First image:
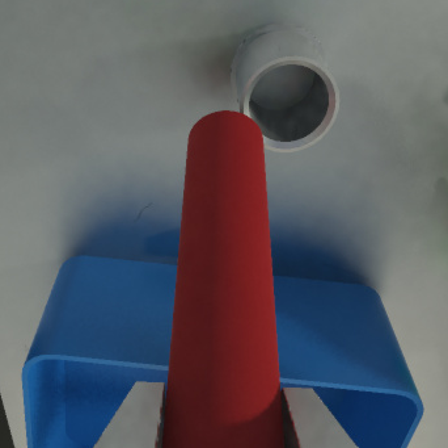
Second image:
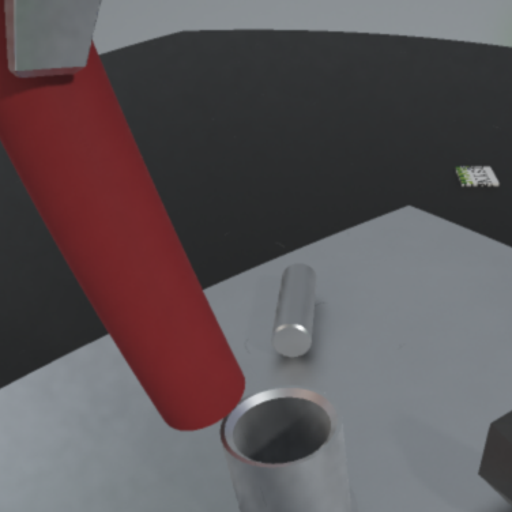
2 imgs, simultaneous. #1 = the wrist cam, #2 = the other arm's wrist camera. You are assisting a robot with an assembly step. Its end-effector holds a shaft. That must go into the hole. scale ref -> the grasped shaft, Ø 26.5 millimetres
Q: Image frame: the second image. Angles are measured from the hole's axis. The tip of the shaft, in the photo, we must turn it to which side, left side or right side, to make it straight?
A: left
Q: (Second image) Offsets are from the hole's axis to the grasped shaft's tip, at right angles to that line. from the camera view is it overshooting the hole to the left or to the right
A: to the left
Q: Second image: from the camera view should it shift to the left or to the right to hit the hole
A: to the right
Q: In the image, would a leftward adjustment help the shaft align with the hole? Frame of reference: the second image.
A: No
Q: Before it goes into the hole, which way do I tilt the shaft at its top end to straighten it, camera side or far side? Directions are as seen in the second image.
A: Far side
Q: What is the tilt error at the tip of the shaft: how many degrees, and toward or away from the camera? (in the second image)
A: 4° away from the camera
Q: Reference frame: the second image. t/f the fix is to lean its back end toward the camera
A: false
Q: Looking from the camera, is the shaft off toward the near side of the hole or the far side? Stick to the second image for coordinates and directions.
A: Far side
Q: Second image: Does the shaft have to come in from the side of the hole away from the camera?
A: Yes
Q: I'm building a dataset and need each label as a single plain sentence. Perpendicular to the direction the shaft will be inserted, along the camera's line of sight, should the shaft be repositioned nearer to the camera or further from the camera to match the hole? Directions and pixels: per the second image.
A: It should be repositioned nearer to the camera.
